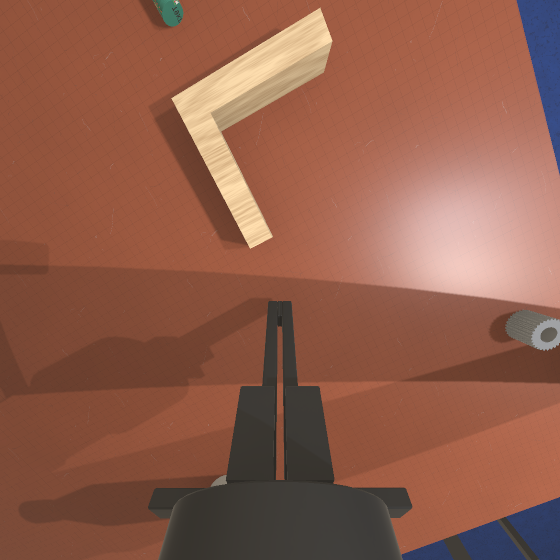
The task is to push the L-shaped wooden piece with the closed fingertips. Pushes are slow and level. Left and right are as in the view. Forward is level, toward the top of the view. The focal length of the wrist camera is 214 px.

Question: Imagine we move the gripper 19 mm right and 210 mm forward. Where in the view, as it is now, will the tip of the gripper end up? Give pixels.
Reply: (307, 15)

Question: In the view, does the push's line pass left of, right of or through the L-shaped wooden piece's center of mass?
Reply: Right of it

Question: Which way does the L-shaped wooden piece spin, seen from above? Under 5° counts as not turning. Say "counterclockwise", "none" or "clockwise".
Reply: counterclockwise

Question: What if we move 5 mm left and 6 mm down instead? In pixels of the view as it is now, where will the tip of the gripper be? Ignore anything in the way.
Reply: (274, 304)

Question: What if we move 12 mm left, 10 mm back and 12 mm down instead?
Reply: (267, 312)

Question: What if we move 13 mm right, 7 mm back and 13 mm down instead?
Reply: (293, 309)

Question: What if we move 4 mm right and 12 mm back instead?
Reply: (284, 319)

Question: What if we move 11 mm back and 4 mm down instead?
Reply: (279, 316)
